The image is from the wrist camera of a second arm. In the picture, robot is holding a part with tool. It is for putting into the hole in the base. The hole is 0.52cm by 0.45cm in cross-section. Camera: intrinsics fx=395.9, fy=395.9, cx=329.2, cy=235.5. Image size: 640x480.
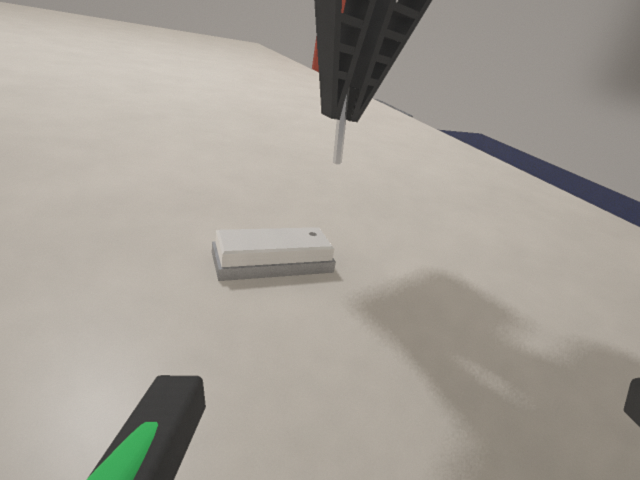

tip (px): [337, 163]
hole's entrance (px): [312, 234]
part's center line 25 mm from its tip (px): [341, 114]
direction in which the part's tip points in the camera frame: [-0.08, 0.86, 0.50]
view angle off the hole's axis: 62°
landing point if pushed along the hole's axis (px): [323, 235]
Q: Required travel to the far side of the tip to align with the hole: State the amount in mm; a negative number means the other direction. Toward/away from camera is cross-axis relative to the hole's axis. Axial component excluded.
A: -1
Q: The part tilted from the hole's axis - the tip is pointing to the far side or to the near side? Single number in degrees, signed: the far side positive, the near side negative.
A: 2
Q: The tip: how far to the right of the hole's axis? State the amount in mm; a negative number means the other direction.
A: 6
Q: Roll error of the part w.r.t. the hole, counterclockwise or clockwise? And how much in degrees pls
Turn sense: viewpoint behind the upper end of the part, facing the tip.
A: Unclear from this view: probably between 8° counterclockwise and 59° counterclockwise. I'd look again from closer, or from another side.
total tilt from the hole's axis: 5°
